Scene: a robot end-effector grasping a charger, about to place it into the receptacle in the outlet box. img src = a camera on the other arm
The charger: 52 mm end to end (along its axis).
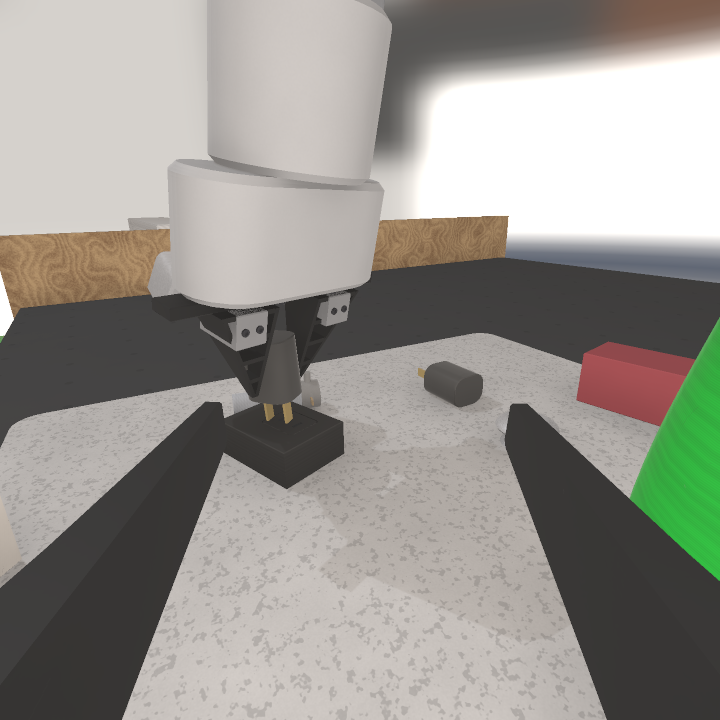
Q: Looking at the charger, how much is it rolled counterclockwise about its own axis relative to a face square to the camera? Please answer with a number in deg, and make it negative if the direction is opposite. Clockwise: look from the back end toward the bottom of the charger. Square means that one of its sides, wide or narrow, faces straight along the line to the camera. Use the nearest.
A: -36

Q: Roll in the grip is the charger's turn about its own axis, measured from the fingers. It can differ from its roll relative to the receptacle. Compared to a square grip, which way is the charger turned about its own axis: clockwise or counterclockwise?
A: Counterclockwise

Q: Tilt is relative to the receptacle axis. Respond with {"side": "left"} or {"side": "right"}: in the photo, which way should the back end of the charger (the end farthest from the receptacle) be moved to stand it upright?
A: {"side": "right"}

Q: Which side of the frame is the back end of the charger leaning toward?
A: Left

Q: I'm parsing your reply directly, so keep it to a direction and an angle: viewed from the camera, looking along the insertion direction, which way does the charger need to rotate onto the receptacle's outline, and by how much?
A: clockwise 19°

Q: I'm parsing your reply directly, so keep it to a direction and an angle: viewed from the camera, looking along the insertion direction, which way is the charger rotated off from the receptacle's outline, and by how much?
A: counterclockwise 19°
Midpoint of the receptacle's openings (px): (289, 421)
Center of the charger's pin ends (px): (279, 420)
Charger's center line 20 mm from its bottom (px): (274, 389)
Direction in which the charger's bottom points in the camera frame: [0.07, 0.93, 0.36]
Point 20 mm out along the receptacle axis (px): (287, 390)
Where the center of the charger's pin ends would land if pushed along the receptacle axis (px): (280, 422)
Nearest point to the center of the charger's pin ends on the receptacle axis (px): (289, 419)
